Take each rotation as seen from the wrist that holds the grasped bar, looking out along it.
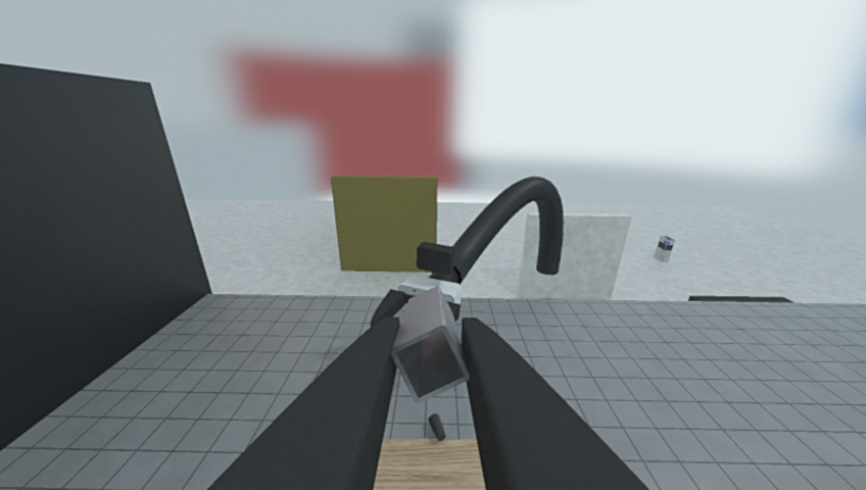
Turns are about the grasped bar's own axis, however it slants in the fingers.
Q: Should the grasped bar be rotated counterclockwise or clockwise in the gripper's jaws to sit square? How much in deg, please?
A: 26 deg clockwise

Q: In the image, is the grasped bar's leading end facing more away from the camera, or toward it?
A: away
